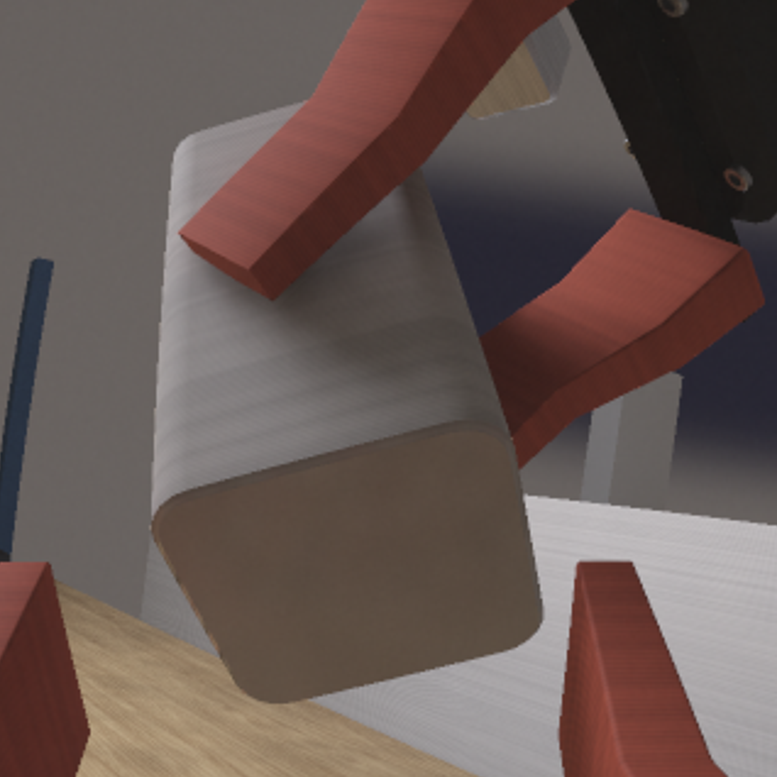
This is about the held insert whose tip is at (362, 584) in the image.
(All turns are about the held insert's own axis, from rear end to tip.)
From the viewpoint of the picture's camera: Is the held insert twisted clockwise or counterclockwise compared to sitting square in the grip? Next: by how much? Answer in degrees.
clockwise, 16 degrees

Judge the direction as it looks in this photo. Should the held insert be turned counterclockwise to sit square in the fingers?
yes

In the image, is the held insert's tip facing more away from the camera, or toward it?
toward
